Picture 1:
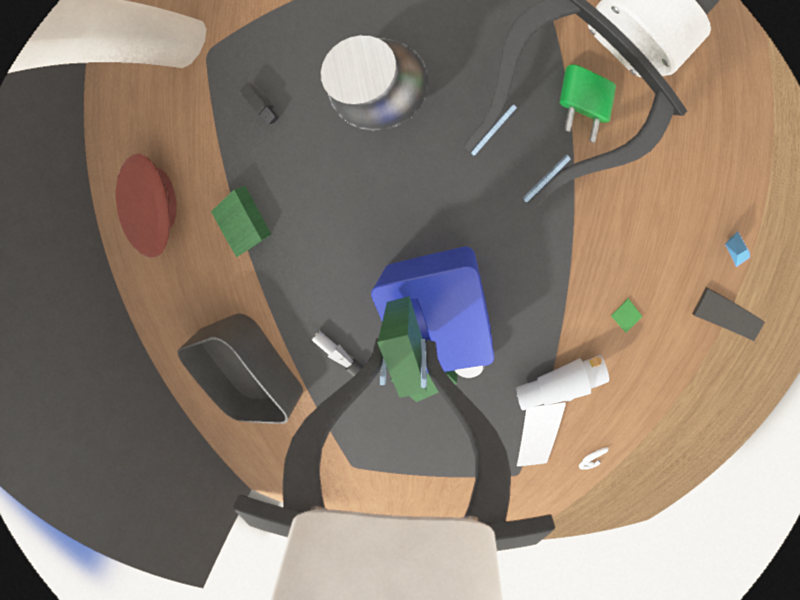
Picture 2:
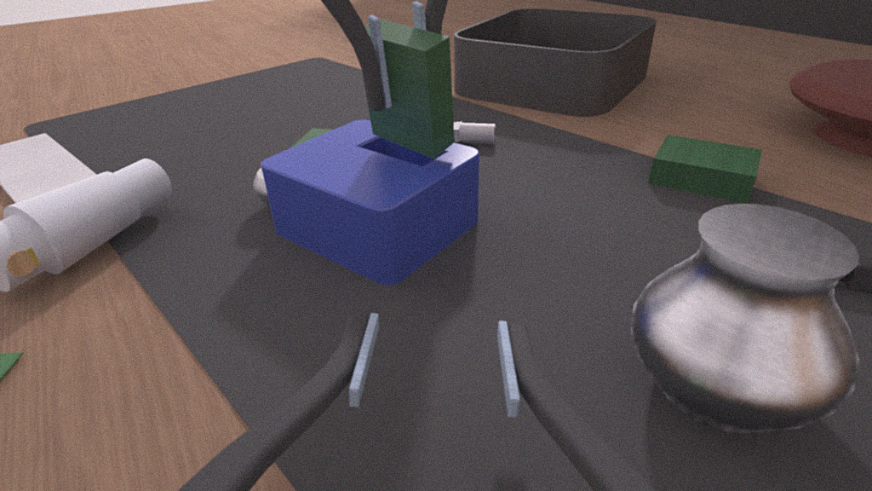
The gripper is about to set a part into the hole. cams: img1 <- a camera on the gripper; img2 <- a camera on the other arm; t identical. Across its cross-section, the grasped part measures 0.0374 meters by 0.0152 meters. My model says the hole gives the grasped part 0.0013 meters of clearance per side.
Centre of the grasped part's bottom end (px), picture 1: (406, 324)
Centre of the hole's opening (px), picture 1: (412, 326)
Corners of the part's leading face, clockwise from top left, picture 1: (386, 301), (409, 295), (424, 344), (403, 349)
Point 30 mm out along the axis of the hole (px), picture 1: (405, 354)
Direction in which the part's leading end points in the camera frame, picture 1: [0.05, -0.39, 0.92]
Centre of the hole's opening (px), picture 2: (401, 148)
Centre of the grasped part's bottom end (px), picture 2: (412, 138)
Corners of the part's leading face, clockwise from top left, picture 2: (372, 134), (393, 119), (454, 142), (434, 158)
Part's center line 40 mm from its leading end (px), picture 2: (403, 55)
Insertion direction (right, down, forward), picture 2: [0.04, 0.83, 0.55]
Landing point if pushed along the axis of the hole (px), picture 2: (413, 150)
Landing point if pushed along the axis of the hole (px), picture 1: (407, 319)
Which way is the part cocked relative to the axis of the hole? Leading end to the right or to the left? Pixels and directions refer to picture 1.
Left
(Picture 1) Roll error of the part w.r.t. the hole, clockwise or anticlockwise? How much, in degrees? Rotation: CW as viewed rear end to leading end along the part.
Clockwise, 1 degree
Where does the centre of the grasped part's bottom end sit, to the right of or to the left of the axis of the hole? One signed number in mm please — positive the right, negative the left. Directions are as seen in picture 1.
-5
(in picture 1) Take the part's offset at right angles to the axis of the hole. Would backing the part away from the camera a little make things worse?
No
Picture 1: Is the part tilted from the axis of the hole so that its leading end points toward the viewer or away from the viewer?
Away
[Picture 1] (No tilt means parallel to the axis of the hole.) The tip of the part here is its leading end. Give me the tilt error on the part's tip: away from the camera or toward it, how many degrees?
Away from the camera, 9°
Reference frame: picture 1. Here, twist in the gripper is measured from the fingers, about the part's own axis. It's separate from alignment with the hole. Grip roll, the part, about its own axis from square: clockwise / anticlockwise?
Anticlockwise
